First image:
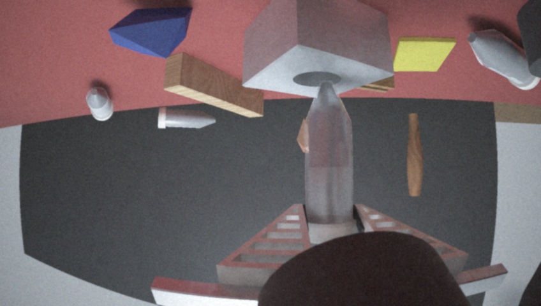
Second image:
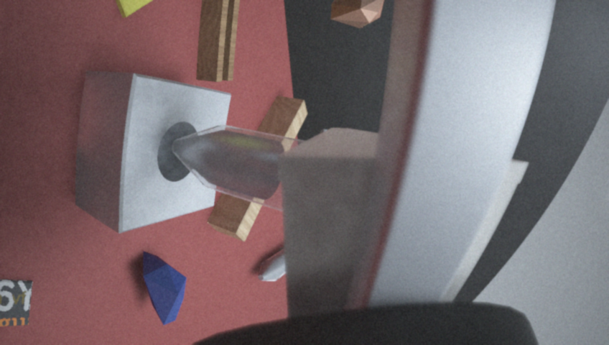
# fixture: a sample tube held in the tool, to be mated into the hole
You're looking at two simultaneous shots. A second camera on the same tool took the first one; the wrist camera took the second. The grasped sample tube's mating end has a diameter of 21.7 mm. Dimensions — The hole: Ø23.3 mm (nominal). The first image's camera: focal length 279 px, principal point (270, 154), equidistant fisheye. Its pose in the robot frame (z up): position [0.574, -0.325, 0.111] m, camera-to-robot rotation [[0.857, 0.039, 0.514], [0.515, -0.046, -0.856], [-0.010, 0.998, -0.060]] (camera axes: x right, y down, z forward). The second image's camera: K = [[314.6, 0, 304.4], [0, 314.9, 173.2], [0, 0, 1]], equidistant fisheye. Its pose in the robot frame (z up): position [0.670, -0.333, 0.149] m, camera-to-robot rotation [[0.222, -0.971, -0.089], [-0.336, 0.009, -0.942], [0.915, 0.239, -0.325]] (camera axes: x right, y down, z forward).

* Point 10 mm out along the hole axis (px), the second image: (199, 157)
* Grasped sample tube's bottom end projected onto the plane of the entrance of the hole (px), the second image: (173, 145)
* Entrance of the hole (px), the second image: (179, 152)
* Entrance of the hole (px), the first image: (316, 79)
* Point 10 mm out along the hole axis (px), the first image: (317, 99)
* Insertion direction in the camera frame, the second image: [-0.92, -0.24, 0.32]
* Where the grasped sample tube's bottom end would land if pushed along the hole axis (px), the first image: (326, 78)
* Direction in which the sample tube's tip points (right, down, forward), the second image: [-0.92, -0.22, 0.33]
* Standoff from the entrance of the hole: 2 mm
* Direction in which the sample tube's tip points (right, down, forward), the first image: [-0.01, -1.00, 0.06]
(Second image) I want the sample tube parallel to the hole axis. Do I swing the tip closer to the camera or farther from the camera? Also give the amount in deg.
1° closer
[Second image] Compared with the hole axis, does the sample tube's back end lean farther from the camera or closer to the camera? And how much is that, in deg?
1° closer
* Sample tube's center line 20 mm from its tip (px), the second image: (218, 157)
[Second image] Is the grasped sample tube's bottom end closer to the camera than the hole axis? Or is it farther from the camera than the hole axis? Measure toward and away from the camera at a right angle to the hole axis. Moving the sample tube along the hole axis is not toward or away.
Closer
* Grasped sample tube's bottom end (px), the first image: (326, 81)
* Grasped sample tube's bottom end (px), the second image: (176, 146)
